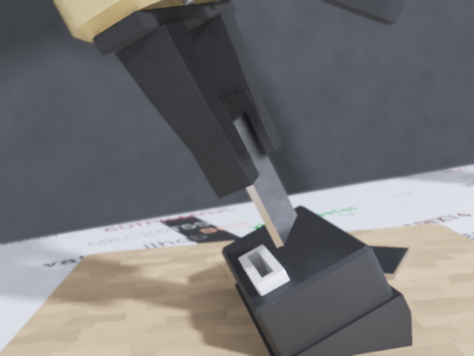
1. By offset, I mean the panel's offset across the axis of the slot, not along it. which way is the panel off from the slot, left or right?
right

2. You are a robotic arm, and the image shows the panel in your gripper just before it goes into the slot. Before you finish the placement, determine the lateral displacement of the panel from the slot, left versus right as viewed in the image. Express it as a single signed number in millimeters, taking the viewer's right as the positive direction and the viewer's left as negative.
+16.6 mm

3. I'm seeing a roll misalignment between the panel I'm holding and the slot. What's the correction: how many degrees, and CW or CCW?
29° CCW

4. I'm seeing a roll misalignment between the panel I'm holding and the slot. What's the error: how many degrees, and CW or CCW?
29° CW
